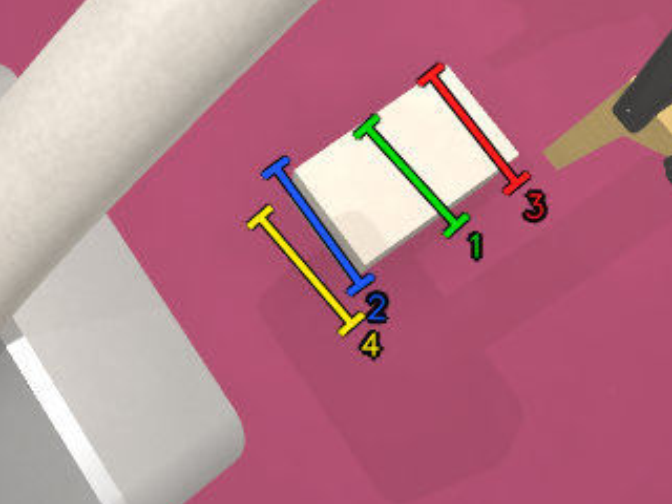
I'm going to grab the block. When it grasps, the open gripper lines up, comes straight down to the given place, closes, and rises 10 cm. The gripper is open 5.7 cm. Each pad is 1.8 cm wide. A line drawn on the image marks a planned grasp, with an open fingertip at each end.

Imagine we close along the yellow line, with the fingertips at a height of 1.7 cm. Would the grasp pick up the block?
No
